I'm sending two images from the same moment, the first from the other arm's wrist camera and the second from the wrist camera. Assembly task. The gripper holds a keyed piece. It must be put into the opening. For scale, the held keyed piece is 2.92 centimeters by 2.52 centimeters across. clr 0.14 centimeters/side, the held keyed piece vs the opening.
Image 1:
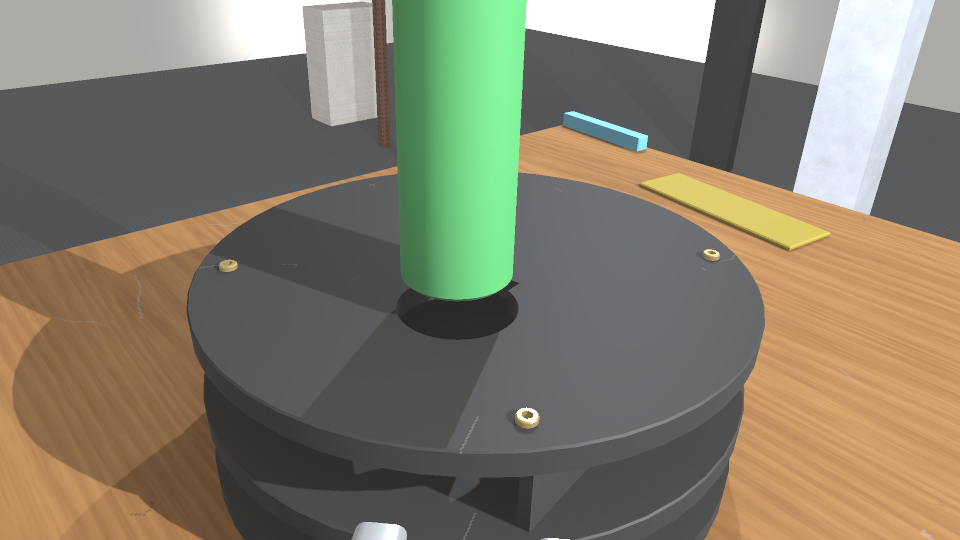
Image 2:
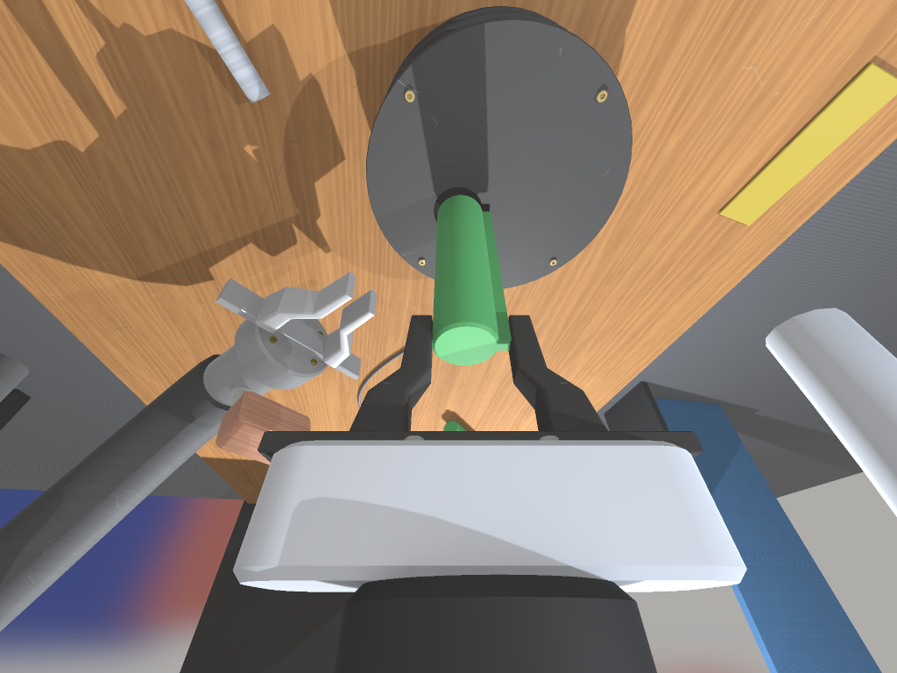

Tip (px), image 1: (456, 275)
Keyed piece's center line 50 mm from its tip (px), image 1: (459, 47)
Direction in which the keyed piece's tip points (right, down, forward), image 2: [0.00, -0.76, 0.65]
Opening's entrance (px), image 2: (458, 211)
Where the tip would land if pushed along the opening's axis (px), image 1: (456, 302)
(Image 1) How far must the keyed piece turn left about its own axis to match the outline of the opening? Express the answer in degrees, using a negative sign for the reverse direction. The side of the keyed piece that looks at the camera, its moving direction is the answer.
0
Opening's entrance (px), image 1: (457, 305)
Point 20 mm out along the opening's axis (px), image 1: (458, 225)
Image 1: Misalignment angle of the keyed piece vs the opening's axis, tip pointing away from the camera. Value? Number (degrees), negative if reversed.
0
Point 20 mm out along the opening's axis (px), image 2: (458, 230)
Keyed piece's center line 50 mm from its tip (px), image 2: (462, 272)
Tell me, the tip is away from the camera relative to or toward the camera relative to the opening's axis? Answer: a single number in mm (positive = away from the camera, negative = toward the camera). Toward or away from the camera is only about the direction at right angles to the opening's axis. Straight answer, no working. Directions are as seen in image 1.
+1.3
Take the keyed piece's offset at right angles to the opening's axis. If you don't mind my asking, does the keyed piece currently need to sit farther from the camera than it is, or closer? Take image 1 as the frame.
closer
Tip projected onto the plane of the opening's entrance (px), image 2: (459, 209)
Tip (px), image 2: (459, 216)
